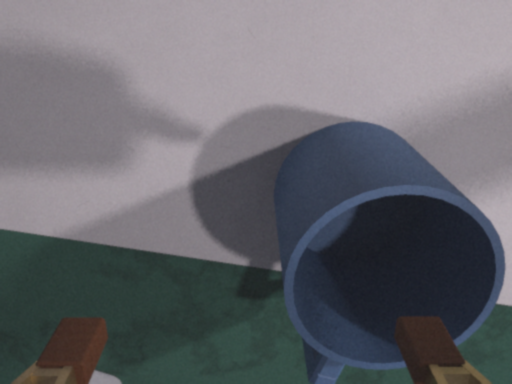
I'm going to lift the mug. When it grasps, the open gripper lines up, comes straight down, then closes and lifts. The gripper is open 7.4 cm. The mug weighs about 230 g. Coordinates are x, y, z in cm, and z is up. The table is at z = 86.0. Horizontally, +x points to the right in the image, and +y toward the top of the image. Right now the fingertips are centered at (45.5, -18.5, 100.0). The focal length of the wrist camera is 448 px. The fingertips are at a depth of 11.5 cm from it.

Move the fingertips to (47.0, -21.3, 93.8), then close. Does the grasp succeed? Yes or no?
Yes

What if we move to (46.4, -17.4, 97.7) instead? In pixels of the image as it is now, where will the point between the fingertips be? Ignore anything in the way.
(283, 248)

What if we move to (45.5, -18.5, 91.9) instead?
(251, 198)

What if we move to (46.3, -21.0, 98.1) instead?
(278, 351)

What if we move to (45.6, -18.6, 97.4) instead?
(255, 276)
